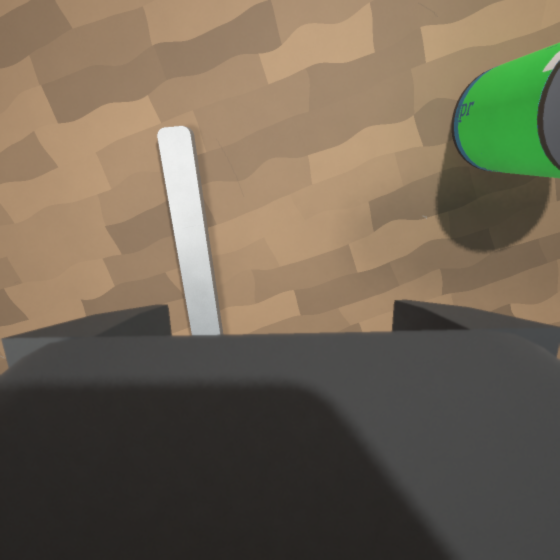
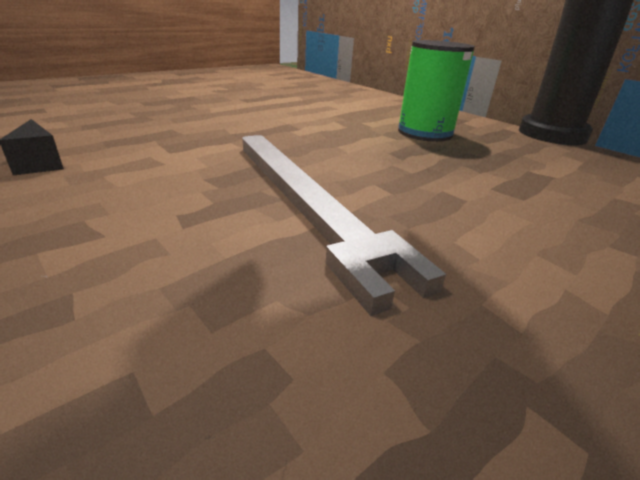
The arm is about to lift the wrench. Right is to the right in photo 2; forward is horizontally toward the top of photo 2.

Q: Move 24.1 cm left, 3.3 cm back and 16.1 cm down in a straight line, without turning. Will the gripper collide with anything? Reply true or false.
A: true
